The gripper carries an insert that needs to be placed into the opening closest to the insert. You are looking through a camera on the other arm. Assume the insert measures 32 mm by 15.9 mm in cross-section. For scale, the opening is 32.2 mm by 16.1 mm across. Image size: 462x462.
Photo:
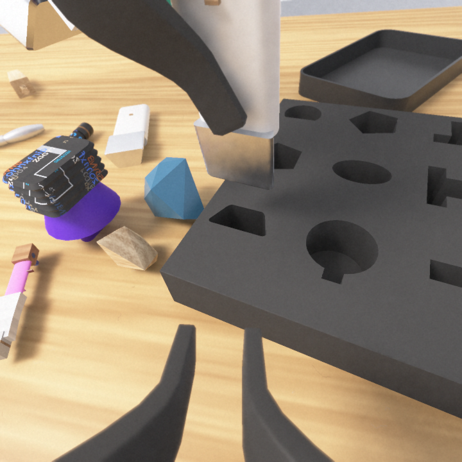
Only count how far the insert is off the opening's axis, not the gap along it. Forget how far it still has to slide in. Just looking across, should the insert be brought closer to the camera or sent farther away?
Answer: closer
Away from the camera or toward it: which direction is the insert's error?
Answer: Away from the camera.
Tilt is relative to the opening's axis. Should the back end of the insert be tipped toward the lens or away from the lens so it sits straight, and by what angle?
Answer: Away from the lens, 9°
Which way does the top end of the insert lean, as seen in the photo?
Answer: Left
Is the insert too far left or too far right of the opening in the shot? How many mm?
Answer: Right, 4 mm
